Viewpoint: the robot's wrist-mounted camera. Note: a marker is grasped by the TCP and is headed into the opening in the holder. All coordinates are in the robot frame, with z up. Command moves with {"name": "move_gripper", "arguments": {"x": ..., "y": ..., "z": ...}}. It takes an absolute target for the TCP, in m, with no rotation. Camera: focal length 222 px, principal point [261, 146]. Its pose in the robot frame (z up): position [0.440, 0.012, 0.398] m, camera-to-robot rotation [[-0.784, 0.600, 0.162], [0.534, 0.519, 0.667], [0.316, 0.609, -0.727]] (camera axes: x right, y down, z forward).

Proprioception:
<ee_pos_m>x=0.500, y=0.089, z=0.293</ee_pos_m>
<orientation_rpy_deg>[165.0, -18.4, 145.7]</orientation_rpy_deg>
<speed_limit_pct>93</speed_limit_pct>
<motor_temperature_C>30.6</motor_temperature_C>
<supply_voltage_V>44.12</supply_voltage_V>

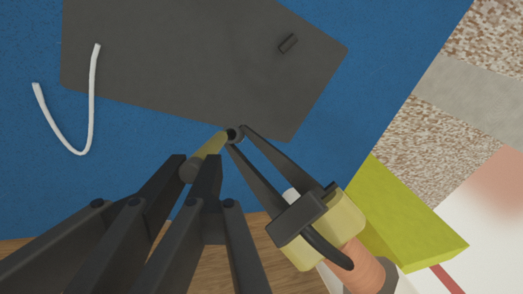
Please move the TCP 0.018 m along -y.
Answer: {"name": "move_gripper", "arguments": {"x": 0.500, "y": 0.071, "z": 0.293}}
